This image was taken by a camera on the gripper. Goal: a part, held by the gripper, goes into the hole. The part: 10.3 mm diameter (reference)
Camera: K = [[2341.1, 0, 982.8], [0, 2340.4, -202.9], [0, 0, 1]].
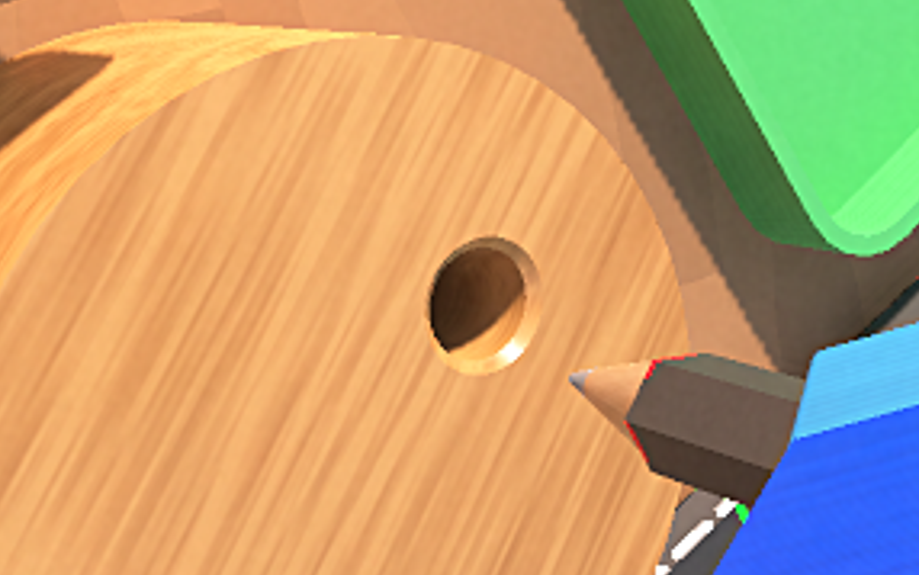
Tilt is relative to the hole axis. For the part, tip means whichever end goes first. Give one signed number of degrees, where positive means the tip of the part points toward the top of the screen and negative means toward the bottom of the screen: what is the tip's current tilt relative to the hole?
1.9

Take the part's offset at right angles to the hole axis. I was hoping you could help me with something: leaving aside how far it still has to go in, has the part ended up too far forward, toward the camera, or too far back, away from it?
forward

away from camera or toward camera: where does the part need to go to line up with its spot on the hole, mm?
away from camera, 5.0 mm

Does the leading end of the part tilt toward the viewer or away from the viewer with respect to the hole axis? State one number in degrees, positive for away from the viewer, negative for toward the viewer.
4.1

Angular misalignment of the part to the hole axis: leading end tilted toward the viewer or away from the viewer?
Away

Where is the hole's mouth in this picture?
[484, 305]

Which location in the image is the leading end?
[574, 378]

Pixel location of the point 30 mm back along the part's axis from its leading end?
[770, 440]

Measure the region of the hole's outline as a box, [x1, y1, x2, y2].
[435, 248, 532, 362]

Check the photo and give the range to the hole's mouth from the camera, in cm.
23.5 cm

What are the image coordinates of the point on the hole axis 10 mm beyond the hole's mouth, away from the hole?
[543, 318]

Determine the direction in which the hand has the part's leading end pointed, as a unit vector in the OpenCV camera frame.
[-0.64, 0.03, 0.77]

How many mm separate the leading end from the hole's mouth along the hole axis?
24.0 mm

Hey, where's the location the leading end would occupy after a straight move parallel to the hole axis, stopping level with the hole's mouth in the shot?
[428, 342]

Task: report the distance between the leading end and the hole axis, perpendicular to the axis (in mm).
6.7 mm
